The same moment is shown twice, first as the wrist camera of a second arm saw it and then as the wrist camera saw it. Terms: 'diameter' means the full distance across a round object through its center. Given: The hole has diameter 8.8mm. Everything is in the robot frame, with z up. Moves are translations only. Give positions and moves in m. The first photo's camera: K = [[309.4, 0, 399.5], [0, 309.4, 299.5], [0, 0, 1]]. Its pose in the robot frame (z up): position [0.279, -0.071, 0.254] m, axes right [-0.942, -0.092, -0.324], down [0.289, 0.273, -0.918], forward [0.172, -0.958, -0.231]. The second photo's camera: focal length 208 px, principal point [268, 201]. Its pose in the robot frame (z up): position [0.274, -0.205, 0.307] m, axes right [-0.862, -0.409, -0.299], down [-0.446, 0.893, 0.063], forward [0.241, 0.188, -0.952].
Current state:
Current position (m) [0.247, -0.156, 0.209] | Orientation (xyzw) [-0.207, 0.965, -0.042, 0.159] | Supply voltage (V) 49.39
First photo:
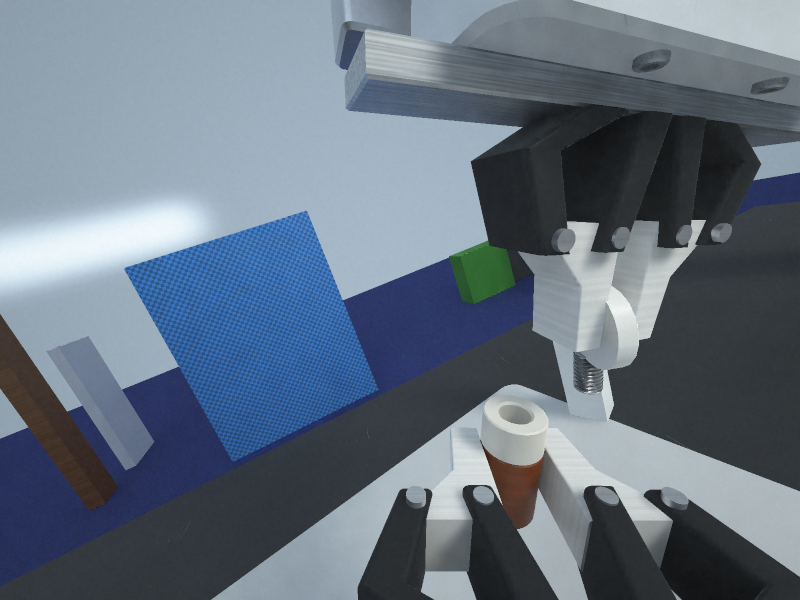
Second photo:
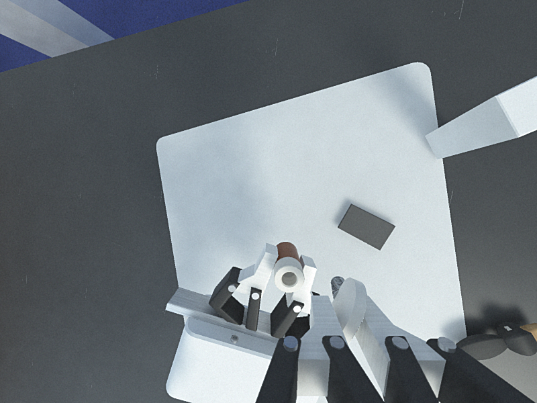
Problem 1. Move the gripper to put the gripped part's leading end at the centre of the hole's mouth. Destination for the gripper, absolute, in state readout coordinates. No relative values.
[0.271, -0.145, 0.214]

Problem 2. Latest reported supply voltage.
49.39 V
